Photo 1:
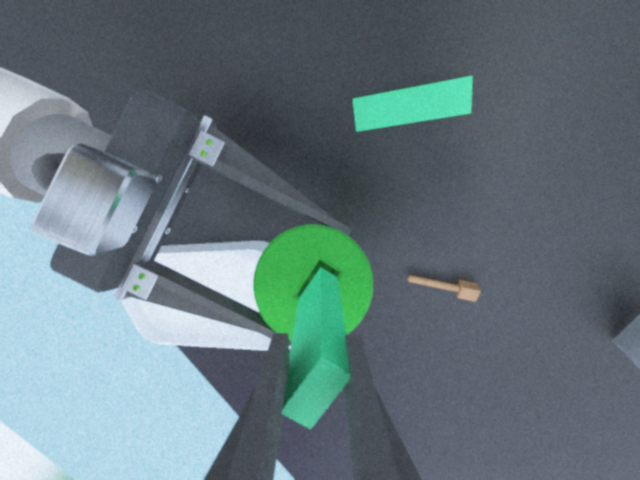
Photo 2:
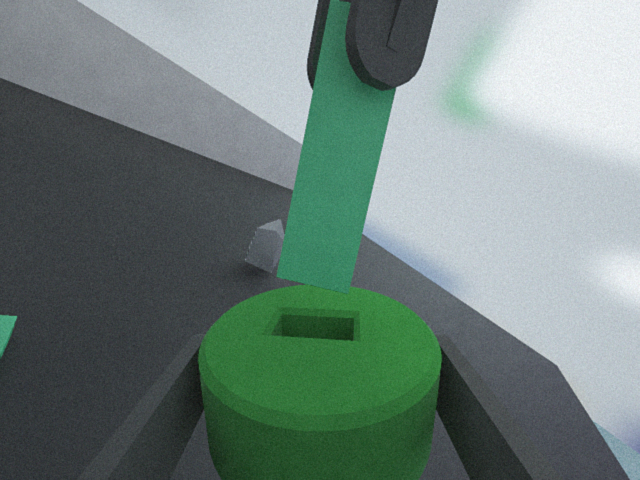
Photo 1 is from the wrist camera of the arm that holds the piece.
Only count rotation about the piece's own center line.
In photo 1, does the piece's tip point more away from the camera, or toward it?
away
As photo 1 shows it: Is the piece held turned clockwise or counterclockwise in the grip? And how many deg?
32 deg clockwise
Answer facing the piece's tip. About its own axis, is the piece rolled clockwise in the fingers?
no
